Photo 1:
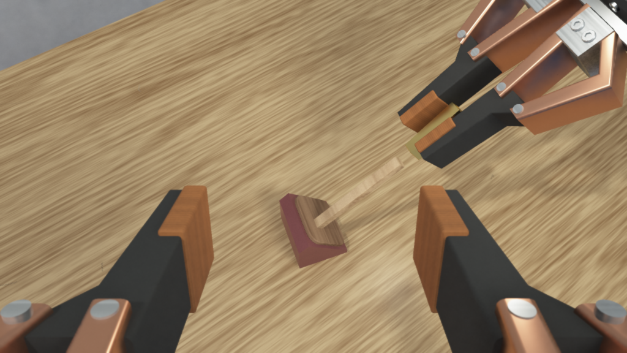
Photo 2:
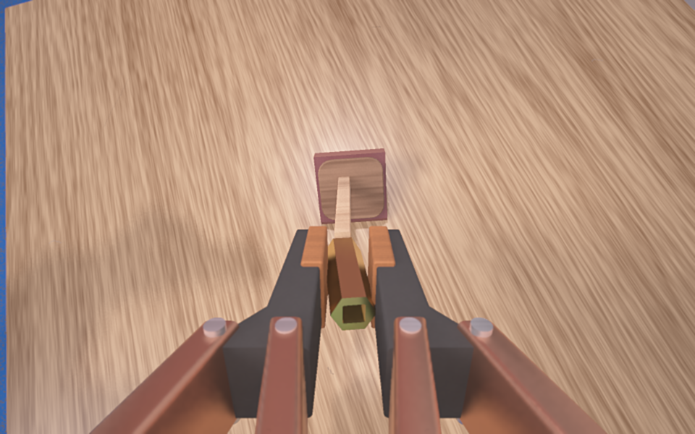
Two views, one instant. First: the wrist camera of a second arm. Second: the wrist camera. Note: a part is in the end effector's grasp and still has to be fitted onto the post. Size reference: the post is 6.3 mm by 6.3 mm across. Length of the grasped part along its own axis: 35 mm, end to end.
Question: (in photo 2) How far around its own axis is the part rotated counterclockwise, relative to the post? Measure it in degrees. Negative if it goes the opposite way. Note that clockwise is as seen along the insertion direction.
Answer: -4
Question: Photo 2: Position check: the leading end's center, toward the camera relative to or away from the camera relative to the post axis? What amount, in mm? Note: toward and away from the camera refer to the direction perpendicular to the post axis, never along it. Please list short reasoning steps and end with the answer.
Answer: Photo 2: leading end at (342,251), post at (342,239)
Photo 1: leading end at (412,152), post at (399,161)
Let g be the gap along the axis, d the offset away from photo 2's camera, and s the offset to the right in photo 2
s ≈ 0.0 mm
In photo 2 it looks 4.5 mm out along the axis: 0.47 g + 0.88 d = 4.5
In photo 1 it looks 9.2 mm out along the axis: 0.95 g + 0.26 d + 0.17 s = 9.2
Solving: g = 9.7 mm, d = -0.1 mm
Answer: Toward, 0.1 mm
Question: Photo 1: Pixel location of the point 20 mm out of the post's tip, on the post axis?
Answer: (426,141)
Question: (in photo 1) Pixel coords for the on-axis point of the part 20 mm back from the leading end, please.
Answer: (439,128)
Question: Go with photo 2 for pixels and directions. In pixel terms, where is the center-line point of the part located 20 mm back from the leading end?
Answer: (348,283)
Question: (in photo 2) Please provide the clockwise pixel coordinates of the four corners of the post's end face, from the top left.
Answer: (334,232), (350,231), (351,245), (335,246)
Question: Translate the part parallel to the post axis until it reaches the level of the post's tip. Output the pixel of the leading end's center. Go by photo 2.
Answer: (342,239)
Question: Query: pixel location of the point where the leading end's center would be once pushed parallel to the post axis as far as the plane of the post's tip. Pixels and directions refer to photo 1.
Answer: (399,161)
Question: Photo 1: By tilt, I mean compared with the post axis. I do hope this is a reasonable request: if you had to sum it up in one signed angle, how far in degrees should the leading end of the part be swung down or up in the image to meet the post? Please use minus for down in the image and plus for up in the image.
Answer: +4°
